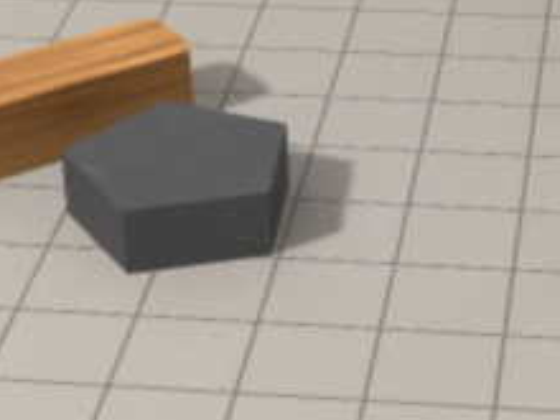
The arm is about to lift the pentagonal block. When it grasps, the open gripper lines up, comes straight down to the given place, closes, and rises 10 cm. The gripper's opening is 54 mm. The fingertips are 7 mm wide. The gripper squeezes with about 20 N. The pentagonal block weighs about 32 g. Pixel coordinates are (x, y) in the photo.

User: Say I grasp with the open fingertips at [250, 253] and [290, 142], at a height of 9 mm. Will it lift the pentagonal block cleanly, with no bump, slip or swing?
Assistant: Yes.
